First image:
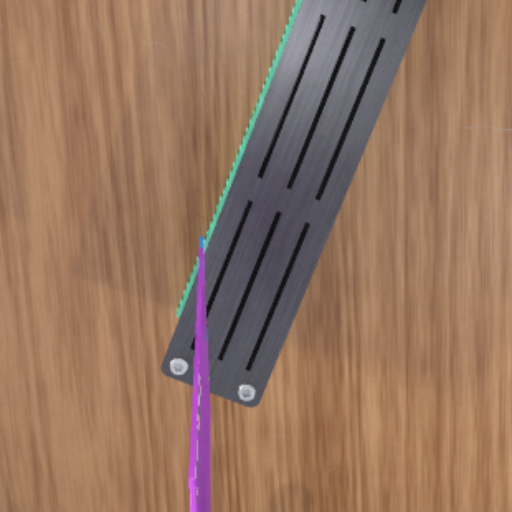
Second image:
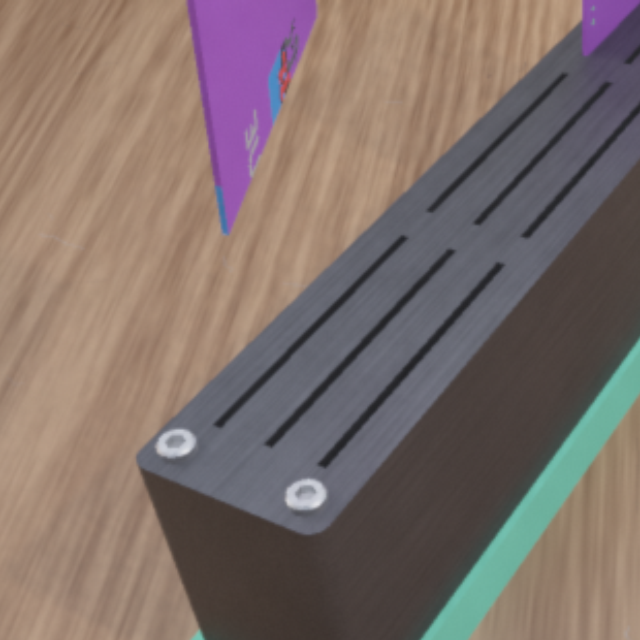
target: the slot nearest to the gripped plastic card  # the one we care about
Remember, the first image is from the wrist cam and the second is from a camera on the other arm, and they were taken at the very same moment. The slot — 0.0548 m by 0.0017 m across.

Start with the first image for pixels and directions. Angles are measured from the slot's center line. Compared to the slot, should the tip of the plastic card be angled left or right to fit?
Right.
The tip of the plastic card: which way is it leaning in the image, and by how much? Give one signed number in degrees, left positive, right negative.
7.5°
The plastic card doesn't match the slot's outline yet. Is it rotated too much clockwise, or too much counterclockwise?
It's rotated too much counterclockwise.
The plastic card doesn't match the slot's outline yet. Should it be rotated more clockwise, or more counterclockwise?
It should be rotated more clockwise.
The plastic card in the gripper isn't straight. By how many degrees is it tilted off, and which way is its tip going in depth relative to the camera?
1.7°, tip toward the camera
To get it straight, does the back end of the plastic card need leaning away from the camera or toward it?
Toward the camera
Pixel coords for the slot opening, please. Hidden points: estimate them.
(220, 276)
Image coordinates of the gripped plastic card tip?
(205, 330)
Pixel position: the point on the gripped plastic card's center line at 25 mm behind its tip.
(204, 386)
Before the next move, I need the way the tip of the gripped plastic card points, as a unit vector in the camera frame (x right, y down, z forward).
[-0.07, -0.20, 0.98]
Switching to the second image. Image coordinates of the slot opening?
(317, 324)
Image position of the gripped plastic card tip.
(274, 116)
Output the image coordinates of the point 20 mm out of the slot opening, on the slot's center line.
(296, 222)
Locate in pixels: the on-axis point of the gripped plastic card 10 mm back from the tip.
(267, 53)
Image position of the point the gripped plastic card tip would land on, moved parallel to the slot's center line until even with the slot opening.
(317, 324)
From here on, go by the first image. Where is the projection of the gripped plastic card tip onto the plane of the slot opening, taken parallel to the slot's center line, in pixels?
(220, 276)
